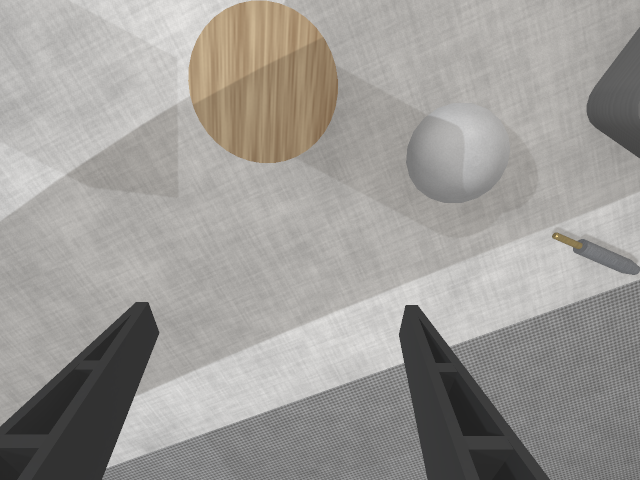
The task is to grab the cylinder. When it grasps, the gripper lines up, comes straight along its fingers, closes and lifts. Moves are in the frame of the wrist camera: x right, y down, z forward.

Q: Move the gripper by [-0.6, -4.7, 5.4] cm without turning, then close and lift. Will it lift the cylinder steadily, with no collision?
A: No.

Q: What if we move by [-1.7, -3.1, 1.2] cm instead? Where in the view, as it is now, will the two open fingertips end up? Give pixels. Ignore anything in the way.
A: [121, 213] and [343, 217]

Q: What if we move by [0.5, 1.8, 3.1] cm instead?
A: [206, 346] and [396, 348]

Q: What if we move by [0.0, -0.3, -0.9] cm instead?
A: [137, 313] and [410, 315]

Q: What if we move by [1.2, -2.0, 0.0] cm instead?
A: [196, 249] and [443, 252]

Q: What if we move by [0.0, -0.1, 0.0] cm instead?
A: [154, 313] and [401, 315]

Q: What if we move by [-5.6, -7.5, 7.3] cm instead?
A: [111, 136] and [256, 139]
